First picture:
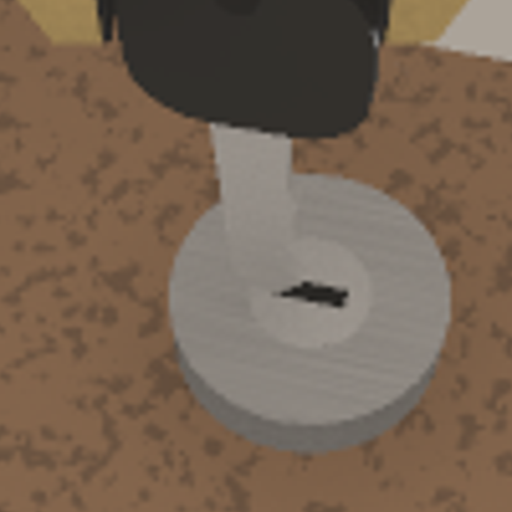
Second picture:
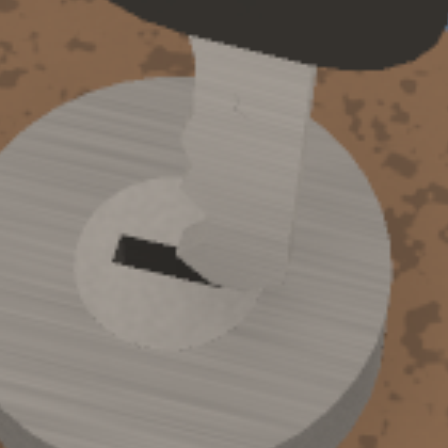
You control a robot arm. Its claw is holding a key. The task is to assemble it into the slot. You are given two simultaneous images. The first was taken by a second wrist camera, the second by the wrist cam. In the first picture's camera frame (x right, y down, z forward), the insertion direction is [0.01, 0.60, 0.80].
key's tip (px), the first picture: (271, 282)
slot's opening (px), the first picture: (310, 292)
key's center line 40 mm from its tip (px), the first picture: (248, 56)
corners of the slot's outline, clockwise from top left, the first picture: (277, 275), (348, 290), (343, 309), (272, 293)
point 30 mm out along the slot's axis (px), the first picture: (318, 139)
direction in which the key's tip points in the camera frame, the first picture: [0.06, 0.60, 0.79]
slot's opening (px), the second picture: (171, 261)
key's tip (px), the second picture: (231, 275)
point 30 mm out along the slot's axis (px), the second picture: (152, 22)
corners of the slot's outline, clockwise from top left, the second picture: (121, 234), (230, 259), (221, 288), (111, 262)
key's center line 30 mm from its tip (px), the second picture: (250, 41)
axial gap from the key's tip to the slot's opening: 0.2 mm
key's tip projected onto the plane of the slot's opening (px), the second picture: (231, 276)
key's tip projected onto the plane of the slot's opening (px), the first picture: (271, 283)

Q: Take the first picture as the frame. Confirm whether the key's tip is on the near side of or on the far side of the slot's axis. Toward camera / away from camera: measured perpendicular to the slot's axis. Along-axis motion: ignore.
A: far side

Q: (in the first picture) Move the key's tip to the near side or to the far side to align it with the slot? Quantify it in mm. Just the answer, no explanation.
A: near side, 1.0 mm

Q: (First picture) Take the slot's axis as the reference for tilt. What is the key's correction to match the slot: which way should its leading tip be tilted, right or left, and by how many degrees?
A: Left, 3 degrees

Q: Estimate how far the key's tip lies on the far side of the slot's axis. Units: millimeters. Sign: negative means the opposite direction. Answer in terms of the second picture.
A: -1.5

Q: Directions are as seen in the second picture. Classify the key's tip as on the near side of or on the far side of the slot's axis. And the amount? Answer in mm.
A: near side, 1.5 mm
